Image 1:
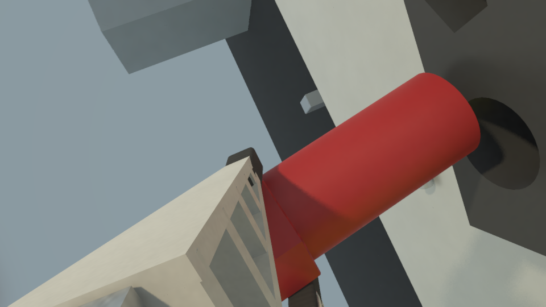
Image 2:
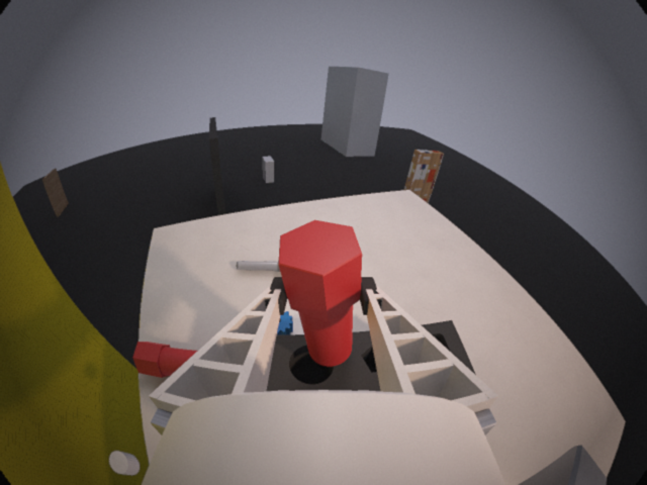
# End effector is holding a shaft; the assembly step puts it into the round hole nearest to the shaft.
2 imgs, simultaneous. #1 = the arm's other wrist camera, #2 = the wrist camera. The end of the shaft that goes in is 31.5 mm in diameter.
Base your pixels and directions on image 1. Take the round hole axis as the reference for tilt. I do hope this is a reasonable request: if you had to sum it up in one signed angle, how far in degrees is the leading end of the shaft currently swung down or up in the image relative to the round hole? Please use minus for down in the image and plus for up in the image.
+8°
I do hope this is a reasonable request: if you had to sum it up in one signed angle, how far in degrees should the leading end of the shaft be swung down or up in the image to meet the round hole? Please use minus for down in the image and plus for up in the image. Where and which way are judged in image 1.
-8°
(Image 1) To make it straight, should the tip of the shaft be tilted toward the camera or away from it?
The tip should be tilted 5° away from the camera.
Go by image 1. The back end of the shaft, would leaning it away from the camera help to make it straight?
No
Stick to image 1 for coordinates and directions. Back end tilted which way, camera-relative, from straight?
Away from the camera.
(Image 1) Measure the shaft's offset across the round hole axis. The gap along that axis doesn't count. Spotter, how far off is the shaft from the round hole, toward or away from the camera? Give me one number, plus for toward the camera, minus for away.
-4.0 mm
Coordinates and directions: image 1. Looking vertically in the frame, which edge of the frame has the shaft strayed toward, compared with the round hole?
The top edge
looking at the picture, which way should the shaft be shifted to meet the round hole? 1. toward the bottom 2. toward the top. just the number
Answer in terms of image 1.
1
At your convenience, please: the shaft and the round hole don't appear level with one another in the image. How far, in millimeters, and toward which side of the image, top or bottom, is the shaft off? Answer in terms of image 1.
Toward the top, 16.4 mm
